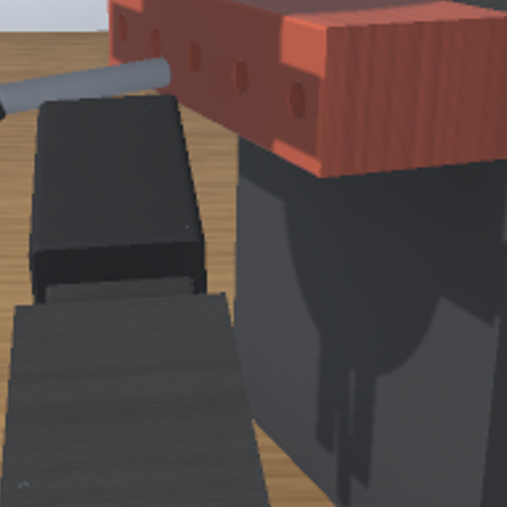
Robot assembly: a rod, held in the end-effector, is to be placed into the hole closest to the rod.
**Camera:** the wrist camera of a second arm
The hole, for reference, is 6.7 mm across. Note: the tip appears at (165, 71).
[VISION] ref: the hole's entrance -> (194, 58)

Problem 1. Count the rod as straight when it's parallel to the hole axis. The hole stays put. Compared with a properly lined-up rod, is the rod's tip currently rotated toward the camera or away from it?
The tip is rotated 5.8° away from the camera.
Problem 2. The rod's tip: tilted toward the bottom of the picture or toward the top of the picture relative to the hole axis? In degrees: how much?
up, 5.0°
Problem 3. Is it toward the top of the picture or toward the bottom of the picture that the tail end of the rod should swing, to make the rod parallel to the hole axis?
up
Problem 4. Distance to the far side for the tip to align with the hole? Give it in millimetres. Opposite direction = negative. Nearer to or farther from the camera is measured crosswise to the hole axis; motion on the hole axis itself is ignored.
0
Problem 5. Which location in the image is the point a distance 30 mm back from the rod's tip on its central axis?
(34, 94)
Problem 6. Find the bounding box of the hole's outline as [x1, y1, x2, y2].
[188, 42, 200, 73]
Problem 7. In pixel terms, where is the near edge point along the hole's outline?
(199, 57)
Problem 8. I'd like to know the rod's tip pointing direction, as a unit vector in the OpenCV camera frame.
[0.90, -0.21, 0.39]
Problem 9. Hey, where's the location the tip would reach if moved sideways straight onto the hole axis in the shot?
(165, 59)
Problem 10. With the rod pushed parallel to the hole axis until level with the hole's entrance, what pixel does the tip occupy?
(194, 69)
